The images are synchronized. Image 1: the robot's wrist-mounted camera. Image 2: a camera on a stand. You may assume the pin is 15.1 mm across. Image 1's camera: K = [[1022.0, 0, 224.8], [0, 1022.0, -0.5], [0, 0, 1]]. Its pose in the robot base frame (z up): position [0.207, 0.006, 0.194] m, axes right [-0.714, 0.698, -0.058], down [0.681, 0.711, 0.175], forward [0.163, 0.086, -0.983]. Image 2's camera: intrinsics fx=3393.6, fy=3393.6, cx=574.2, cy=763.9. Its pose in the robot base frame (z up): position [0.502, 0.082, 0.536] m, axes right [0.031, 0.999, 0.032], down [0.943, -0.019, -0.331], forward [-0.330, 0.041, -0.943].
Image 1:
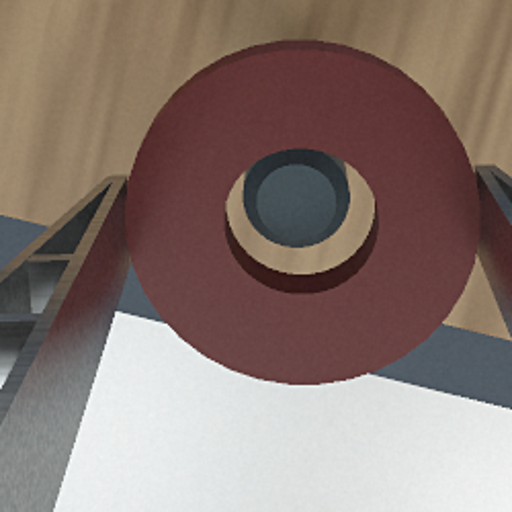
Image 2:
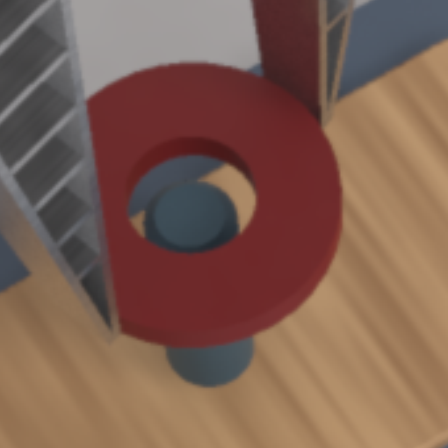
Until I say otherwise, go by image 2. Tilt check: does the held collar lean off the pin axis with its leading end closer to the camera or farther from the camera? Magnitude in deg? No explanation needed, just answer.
0 deg

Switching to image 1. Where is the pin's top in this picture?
(296, 202)

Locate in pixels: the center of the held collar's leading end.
(300, 205)

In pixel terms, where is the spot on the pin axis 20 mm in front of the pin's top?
(298, 264)

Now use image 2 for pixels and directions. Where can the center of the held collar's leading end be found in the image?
(193, 213)

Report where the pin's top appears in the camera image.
(189, 215)

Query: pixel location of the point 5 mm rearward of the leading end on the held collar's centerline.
(190, 198)

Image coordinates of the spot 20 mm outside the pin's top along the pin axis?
(179, 151)

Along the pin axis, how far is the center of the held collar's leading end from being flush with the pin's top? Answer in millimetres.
0.3 mm

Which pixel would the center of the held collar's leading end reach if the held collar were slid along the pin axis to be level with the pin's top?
(193, 214)

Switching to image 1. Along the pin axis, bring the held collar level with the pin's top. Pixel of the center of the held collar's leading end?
(300, 204)

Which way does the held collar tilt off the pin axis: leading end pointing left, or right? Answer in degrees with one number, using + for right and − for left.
0
